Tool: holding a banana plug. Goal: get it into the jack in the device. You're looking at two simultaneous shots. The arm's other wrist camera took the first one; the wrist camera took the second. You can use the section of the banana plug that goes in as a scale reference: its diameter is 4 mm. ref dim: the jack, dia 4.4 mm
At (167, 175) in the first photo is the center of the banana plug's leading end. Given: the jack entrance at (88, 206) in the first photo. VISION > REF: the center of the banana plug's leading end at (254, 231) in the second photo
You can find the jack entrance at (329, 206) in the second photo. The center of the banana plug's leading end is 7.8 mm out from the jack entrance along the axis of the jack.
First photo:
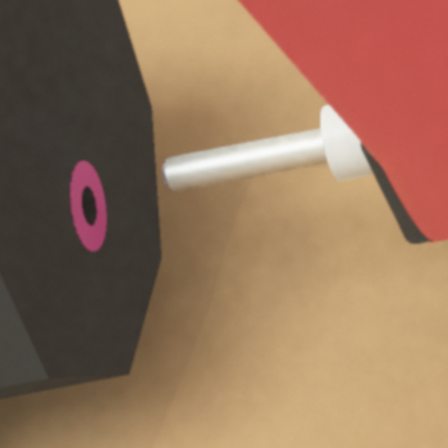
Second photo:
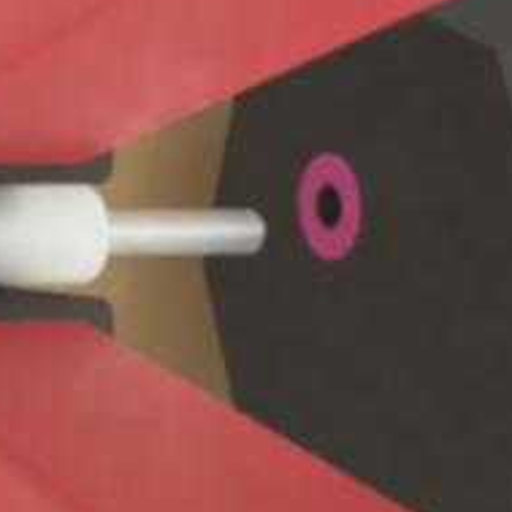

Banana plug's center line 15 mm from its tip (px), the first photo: (305, 149)
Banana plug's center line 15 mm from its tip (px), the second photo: (110, 233)
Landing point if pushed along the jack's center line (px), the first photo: (88, 186)
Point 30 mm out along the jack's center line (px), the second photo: (19, 216)
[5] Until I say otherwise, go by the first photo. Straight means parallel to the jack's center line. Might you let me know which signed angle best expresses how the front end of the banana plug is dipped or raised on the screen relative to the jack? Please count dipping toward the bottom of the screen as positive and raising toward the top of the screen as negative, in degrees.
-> +3°
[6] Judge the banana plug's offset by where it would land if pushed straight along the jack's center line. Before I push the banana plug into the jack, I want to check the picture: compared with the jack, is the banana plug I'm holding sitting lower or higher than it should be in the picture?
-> higher
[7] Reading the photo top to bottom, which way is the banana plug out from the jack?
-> Toward the top
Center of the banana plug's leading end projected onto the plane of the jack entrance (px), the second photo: (334, 228)
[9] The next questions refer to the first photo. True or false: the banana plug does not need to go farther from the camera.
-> True
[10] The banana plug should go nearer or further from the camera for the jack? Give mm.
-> Nearer, 1 mm.
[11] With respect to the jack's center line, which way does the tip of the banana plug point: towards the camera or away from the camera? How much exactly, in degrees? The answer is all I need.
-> 7° away
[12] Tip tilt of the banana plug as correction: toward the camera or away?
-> As correction, the tip should be tilted 7° toward the camera.
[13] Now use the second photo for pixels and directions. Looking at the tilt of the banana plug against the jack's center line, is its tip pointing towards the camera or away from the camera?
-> Away
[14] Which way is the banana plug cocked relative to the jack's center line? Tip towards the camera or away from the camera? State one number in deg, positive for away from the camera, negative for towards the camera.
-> 8
